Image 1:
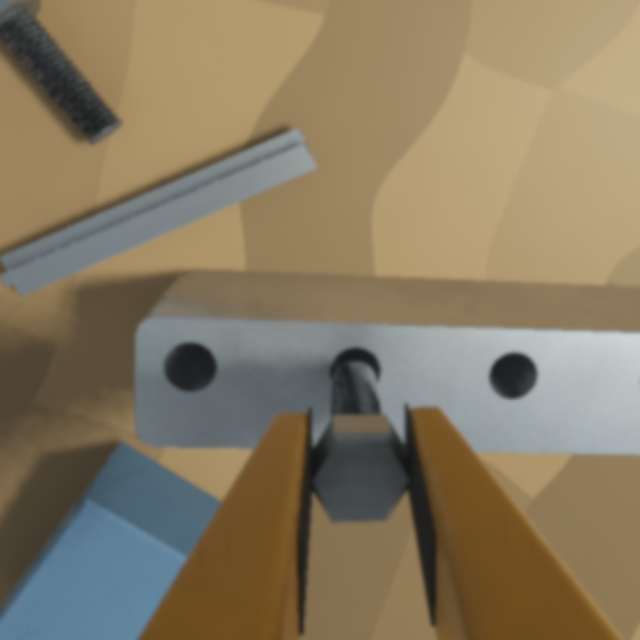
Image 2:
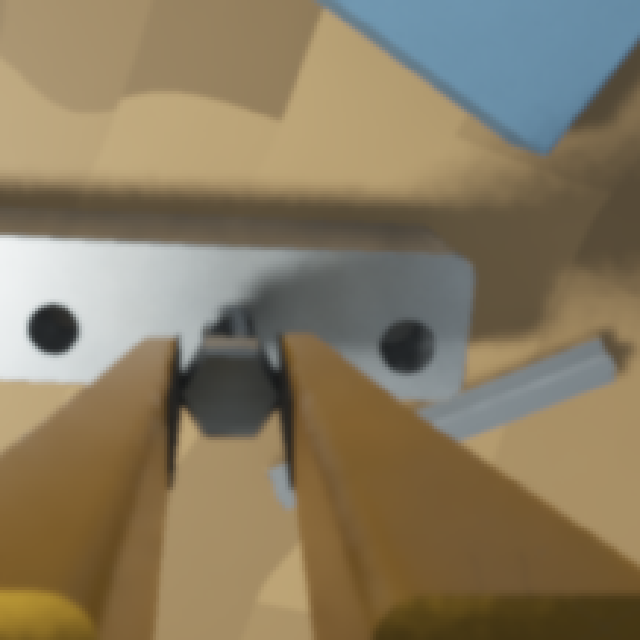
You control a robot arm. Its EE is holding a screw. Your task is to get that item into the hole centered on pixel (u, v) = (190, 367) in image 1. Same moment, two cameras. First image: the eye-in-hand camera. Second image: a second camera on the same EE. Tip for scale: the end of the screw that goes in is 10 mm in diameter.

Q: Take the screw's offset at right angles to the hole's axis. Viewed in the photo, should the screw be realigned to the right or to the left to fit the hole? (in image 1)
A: Left
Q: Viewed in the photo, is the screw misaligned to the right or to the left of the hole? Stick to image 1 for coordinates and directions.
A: Right
